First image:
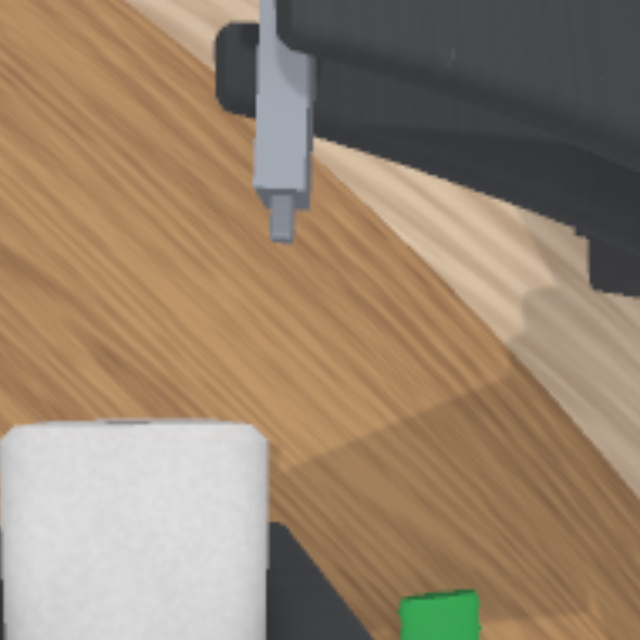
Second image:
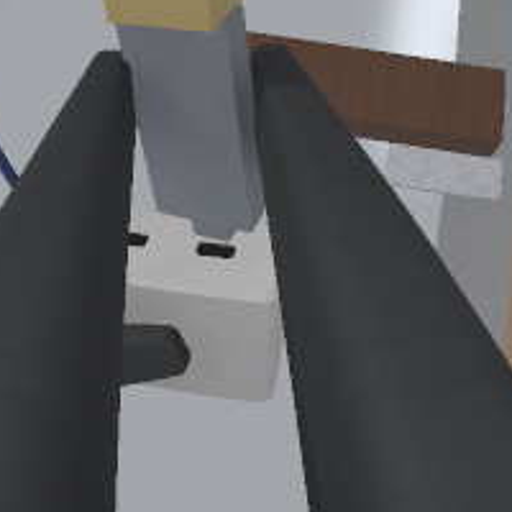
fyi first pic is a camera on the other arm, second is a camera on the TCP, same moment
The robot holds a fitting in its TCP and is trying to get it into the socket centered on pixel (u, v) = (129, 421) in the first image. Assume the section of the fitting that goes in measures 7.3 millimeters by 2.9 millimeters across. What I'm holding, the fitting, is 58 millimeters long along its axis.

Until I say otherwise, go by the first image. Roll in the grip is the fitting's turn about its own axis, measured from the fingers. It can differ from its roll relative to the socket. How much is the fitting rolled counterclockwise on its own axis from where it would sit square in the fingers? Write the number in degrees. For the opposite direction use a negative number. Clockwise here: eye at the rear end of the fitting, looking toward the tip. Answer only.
-27.3
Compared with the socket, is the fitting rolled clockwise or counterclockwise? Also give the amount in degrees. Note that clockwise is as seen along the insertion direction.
13.5° clockwise
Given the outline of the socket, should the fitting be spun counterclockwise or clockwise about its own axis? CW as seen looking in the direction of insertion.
Counterclockwise
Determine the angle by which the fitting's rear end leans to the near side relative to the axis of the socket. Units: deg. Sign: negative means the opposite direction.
5.1
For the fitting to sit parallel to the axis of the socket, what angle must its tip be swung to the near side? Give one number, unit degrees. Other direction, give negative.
5.1
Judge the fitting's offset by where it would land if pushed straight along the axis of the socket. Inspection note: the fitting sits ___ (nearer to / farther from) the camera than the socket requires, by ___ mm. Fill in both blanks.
Farther from, 6.1 mm
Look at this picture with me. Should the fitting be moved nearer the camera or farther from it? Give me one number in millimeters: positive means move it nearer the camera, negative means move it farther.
+6.1 mm
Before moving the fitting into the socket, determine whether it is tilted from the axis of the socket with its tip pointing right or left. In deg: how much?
3.7° left
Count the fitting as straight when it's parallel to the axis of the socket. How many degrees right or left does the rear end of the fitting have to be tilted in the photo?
3.7° left.
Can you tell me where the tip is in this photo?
[281, 240]
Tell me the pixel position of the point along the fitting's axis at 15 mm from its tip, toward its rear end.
[286, 134]
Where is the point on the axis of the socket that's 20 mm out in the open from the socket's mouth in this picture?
[127, 267]
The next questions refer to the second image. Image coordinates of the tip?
[214, 233]
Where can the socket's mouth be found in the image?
[215, 250]
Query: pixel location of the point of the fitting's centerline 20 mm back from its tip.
[200, 146]
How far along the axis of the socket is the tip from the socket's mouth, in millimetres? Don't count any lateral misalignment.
24.6 mm
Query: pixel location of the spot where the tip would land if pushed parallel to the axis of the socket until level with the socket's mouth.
[216, 320]
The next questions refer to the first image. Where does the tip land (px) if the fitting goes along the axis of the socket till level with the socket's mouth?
[283, 420]
